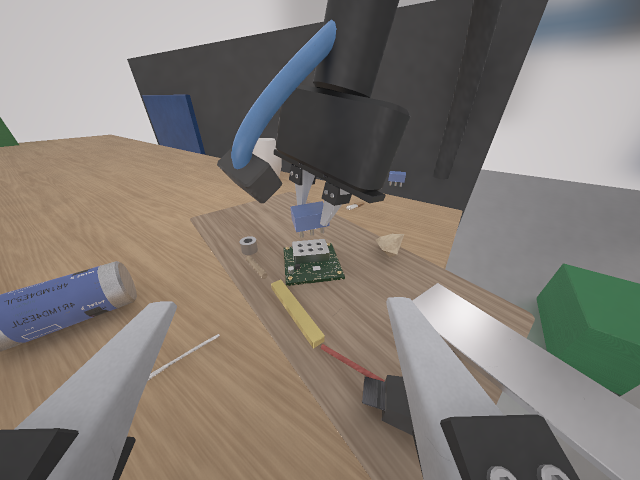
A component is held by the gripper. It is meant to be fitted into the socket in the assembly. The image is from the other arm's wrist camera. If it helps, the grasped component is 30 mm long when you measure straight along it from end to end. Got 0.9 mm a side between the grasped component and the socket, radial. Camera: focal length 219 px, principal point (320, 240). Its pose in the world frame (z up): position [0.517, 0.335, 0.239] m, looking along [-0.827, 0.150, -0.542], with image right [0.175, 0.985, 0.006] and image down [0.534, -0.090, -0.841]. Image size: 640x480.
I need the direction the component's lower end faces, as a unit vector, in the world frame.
[-0.09, 0.05, -0.99]

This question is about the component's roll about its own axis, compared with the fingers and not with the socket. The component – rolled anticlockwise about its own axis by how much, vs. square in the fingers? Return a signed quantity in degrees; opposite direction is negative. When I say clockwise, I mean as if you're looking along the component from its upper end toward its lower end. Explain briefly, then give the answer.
Across its lower end, its midline runs from (299, 233) to (322, 229)
Square in the fingers, that would run from (301, 236) to (319, 226)
So it's rolled about 27° clockwise
So: -27

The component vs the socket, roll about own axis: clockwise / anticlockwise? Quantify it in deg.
6° anticlockwise

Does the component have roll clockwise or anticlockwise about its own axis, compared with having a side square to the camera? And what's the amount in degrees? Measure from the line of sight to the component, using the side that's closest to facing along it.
12° anticlockwise

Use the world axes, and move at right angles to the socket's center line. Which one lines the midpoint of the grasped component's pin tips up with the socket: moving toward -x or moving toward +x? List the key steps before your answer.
Move to the right ≈ -1.2 mm, along [0.13, 0.99, 0.00]
Move away from the viewer ≈ 12.6 mm, along [-0.99, 0.13, 0.00]
x: -1.2 × 0.13 + 12.6 × -0.99 = -12.6 mm
So: -x

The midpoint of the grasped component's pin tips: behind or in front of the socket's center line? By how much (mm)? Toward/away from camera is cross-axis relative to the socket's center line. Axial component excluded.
Can't tell exactly from this view: somewhere between 20.0 mm in front and 10.0 mm in front. I'd look again from closer, or from another side.

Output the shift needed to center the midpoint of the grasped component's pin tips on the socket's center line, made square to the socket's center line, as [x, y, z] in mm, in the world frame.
[-12.7, 0.4, 0.0]
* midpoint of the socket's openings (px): (310, 246)
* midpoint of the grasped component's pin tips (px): (310, 231)
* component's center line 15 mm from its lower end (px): (310, 220)
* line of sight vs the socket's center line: 55°
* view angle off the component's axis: 54°
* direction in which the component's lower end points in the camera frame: [0.03, 0.78, 0.62]
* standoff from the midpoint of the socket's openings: 30.2 mm
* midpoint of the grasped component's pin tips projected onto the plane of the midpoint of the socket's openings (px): (311, 252)
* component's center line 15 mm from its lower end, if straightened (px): (310, 219)
